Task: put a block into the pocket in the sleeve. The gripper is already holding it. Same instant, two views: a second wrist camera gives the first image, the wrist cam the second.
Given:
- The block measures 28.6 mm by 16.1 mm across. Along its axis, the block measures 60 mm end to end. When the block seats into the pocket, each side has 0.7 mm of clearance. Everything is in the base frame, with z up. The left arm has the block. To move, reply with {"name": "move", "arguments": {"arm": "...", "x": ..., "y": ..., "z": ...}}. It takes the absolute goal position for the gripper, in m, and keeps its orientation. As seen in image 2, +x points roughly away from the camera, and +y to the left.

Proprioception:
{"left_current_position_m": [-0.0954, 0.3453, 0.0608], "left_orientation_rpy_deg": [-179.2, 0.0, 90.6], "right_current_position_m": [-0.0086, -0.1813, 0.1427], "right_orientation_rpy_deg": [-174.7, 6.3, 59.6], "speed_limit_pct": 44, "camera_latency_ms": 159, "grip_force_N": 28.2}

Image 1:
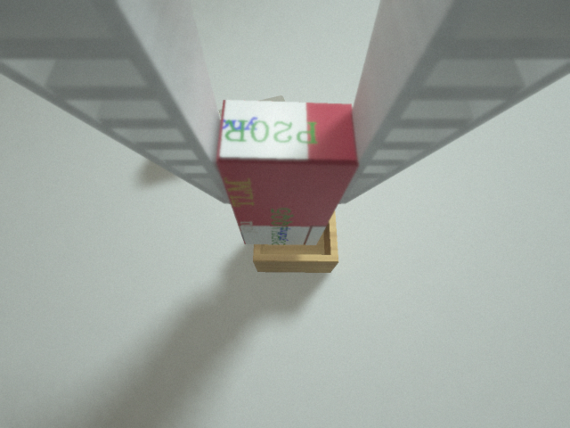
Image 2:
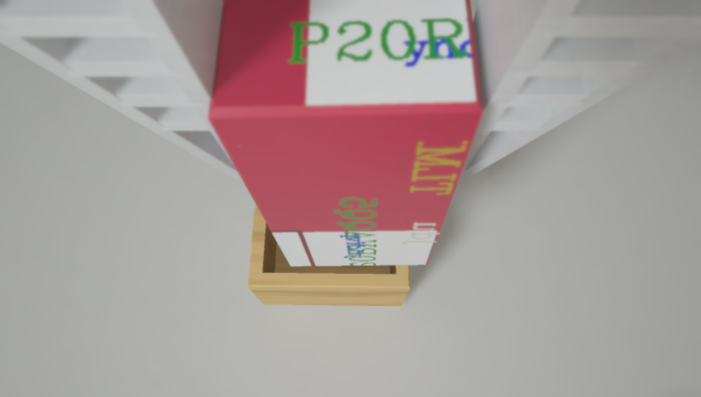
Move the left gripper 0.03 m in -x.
{"name": "move", "arguments": {"arm": "left", "x": -0.1254, "y": 0.3453, "z": 0.0608}}
